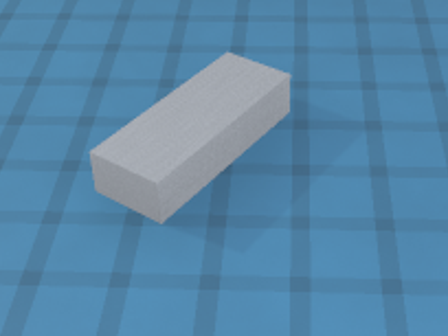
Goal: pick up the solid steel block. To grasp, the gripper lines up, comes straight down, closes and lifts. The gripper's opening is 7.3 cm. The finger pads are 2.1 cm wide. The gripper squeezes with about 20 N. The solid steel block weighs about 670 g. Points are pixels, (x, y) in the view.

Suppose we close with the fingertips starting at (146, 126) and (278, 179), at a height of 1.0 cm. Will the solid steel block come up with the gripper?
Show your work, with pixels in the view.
Way in: clear.
The fingers overlap it by 1.2 cm from their tips.
Width at the pads: 3.8 cm
Once gripped, the pads press on it head-on.
Weight: about 670 g
Center of mass: (197, 130), 0.9 cm horizontally from the middle of where it's gripped
The pads can hold that.
Answer: Yes.
